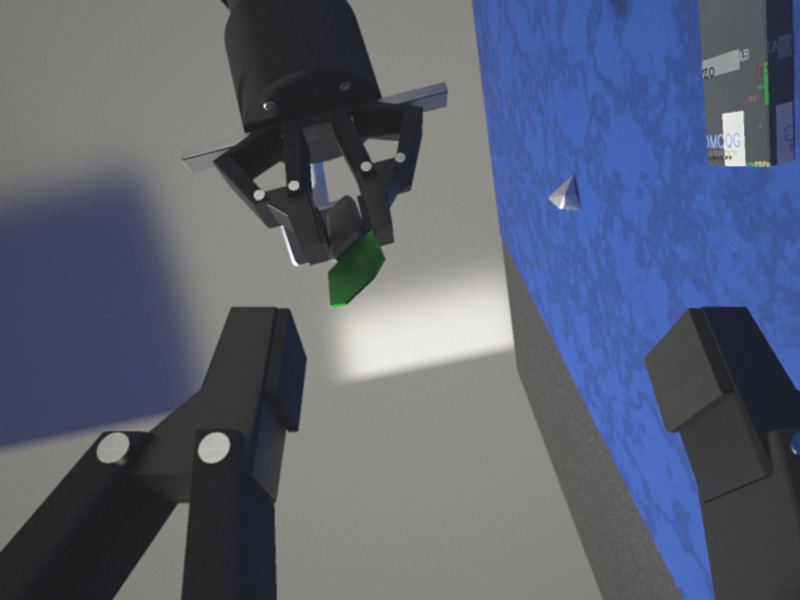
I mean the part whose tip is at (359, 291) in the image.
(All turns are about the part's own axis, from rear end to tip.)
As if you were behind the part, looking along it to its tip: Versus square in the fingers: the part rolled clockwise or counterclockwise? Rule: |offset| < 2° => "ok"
clockwise
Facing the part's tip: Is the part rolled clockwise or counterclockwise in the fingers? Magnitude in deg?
29.6° counterclockwise
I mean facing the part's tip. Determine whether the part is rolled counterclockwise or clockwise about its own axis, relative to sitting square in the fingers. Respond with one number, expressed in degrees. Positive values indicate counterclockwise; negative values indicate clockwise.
+29.6
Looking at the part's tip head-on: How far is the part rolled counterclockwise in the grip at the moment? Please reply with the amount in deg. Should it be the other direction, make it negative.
+29.6
